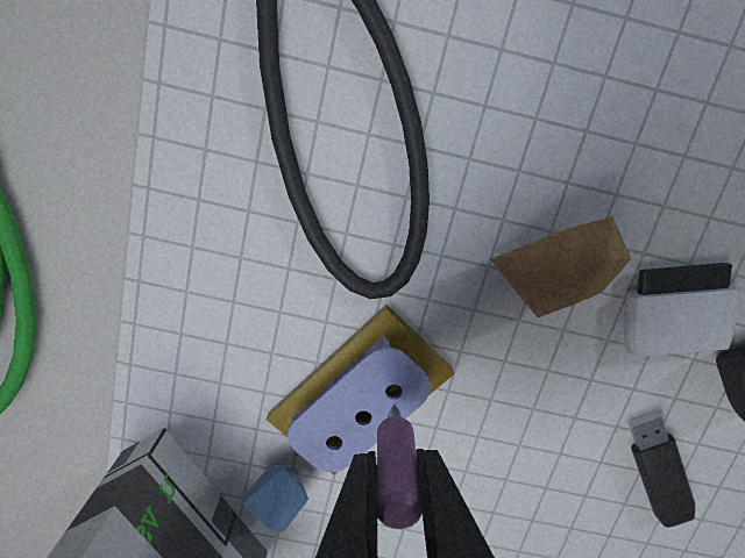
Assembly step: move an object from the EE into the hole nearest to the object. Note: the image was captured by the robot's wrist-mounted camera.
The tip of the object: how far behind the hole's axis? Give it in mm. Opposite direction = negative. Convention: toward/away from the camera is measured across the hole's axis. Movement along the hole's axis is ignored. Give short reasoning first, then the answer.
Tip at (394, 405), hole at (393, 392)
Gap along the axis ≈ 2.9 mm
Pushed straight in, it lands at (394, 400)
Its miss has a component of 8.7 px away from the viewer
Scale that way ≈ 2.39 px/mm
Offset = 8.7 / 2.39 = 3.6 mm
=> 3.6
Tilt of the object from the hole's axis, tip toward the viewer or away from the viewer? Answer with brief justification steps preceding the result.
Tip at (394, 405)
50 mm back along its center line: (398, 496)
If it were straight, that would be at (401, 502)
The difference has a component of 6.2 px toward the viewer
At about 2.96 px/mm, that's 6.2 / 2.96 = 2.1 mm
Its rear end leans asin(2.1 / 50) = 2° that way, so its tip points away from the viewer
=> away
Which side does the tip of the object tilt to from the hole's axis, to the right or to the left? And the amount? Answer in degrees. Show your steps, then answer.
Tip at (394, 405)
50 mm back along its center line: (398, 496)
If it were straight, that would be at (401, 502)
The difference has a component of 2.2 px to the left
At about 3.64 px/mm, that's 2.2 / 3.64 = 0.6 mm
Its rear end leans asin(0.6 / 50) = 1° that way, so its tip points to the right
=> 1° right
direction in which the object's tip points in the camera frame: [0.02, -0.29, 0.96]
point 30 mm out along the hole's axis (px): (397, 441)
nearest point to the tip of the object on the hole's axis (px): (394, 396)
